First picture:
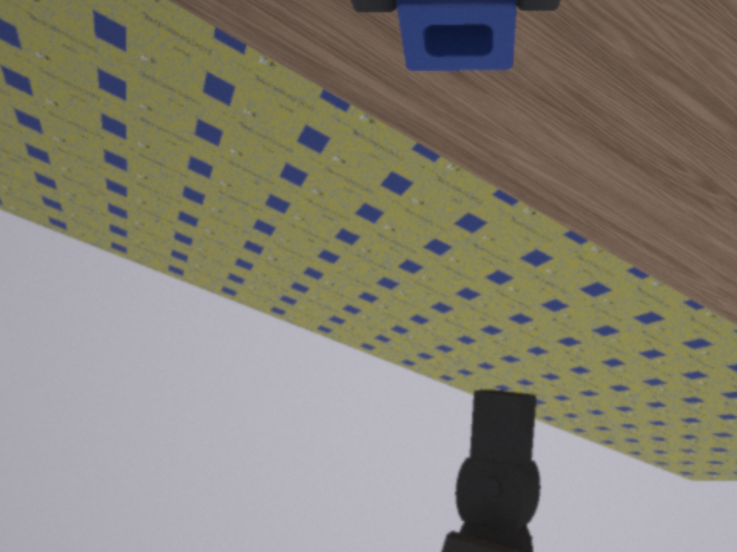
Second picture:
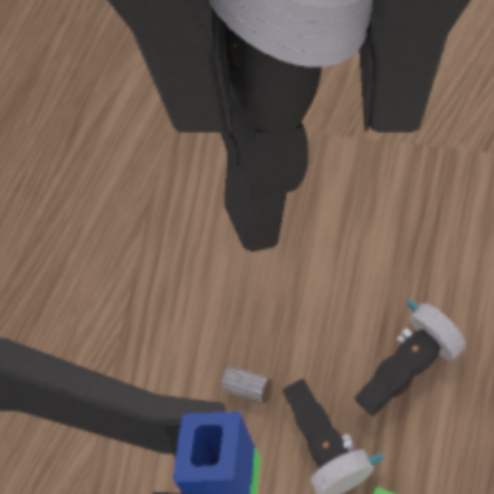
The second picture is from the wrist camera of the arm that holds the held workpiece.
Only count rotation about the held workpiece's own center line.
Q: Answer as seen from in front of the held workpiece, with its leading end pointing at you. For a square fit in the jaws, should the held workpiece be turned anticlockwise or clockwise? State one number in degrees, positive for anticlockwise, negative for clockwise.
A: 20
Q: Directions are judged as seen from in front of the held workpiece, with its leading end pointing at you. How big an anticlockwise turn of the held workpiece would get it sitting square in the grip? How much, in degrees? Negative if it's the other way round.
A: 20
